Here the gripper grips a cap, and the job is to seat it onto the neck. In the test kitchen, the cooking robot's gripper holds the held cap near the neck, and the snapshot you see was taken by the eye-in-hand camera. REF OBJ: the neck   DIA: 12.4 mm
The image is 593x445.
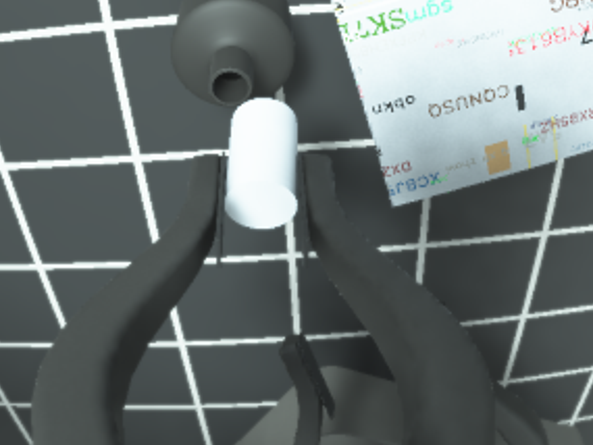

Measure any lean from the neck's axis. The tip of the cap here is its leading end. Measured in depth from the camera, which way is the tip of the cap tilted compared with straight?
Toward the camera
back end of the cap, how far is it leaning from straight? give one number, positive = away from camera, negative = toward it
+8.7°
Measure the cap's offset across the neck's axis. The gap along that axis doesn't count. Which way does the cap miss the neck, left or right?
right
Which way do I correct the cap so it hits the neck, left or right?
left
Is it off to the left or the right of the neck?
right
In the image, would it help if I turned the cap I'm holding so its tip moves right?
No
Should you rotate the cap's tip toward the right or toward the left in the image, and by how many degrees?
Toward the left, 2.0°
